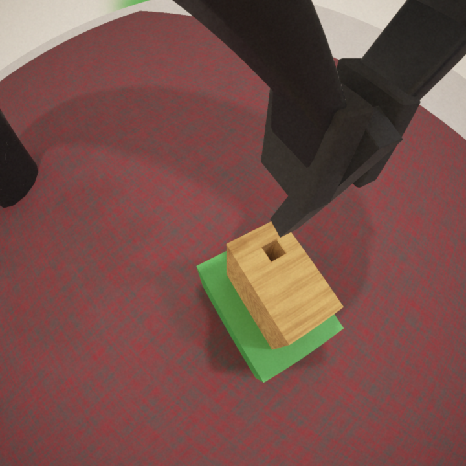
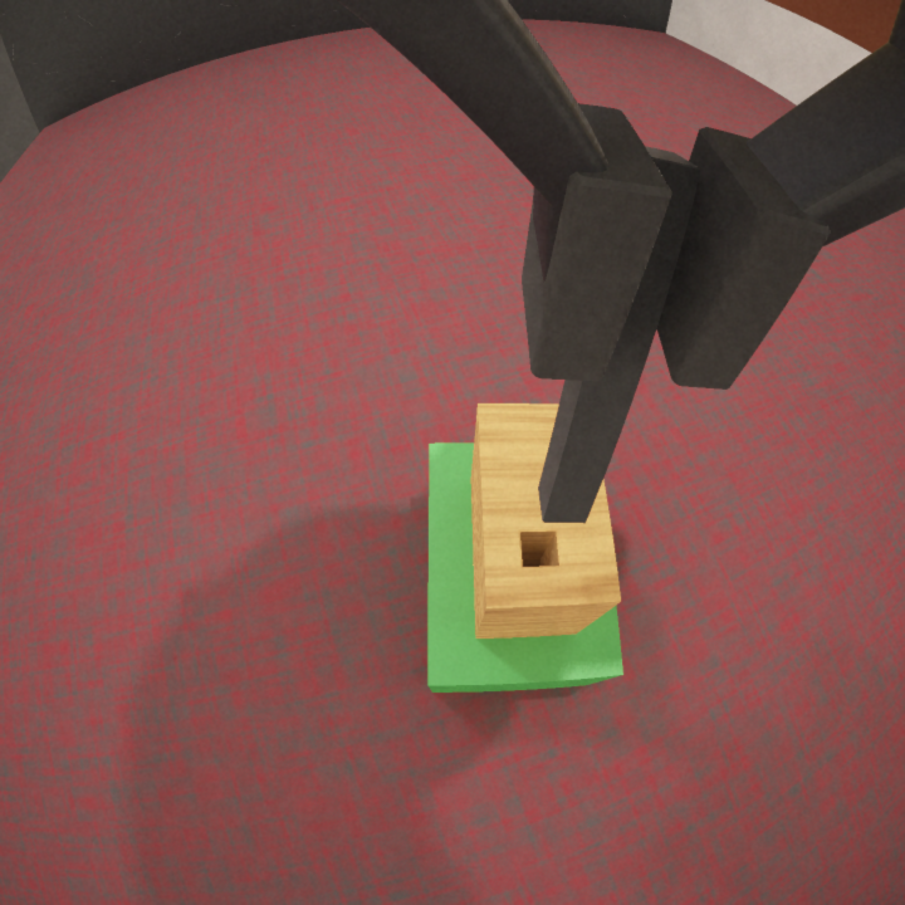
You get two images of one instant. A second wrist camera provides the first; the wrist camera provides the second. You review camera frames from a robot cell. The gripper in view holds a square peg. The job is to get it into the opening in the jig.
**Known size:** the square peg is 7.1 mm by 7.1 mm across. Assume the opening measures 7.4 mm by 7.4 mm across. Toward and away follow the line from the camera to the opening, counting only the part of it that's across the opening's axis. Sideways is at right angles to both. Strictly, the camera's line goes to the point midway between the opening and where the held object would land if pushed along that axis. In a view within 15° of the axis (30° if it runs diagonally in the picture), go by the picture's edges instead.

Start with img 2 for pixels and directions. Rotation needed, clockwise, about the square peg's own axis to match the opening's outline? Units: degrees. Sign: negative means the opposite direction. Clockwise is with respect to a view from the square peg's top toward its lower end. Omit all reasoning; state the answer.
-2
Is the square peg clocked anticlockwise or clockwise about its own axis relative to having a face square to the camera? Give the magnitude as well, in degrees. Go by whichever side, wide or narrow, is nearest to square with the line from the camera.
anticlockwise, 22°
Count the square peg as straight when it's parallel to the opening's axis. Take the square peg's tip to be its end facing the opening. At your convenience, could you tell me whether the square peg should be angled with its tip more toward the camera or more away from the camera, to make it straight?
Away
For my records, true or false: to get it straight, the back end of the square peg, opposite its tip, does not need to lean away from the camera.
True
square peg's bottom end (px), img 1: x=283, y=224
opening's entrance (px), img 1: x=273, y=250
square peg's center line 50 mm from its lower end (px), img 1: x=365, y=140
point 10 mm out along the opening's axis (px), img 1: x=278, y=238
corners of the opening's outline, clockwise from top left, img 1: x=261, y=246, x=276, y=239, x=286, y=253, x=271, y=261
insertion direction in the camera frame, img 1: [-0.02, 0.47, 0.88]
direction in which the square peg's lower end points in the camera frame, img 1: [-0.11, 0.25, 0.96]
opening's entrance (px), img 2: x=539, y=548
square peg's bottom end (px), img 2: x=561, y=505
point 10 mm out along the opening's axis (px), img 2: x=549, y=529
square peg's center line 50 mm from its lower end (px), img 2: x=647, y=193
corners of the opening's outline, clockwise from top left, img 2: x=520, y=531, x=556, y=530, x=559, y=565, x=522, y=566
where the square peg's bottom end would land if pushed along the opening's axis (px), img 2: x=539, y=548
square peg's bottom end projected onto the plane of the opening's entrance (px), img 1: x=273, y=249
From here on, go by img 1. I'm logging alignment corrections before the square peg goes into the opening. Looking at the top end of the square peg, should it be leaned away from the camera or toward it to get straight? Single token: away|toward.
away
